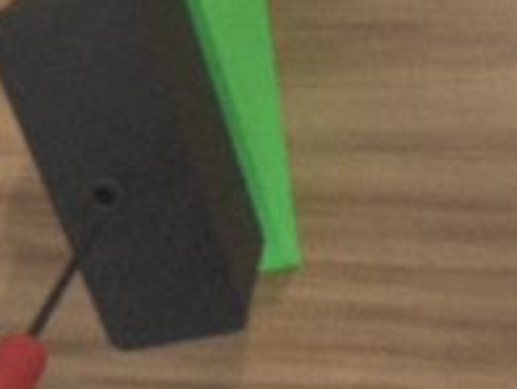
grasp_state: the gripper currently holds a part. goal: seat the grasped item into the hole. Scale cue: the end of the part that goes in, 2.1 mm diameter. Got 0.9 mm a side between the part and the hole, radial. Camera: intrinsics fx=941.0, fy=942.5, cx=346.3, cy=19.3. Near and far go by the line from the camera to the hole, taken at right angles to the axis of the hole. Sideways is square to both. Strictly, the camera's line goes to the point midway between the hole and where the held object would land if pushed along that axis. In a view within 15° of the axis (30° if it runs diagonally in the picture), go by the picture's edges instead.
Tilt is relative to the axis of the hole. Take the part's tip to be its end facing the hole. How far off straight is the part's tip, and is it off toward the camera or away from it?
1.6°, away from the camera

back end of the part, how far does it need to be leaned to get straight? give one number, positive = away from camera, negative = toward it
+1.6°

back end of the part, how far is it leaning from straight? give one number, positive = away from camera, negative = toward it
-1.6°

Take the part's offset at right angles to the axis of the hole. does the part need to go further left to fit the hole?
yes

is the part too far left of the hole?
no

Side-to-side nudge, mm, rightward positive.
-1 mm
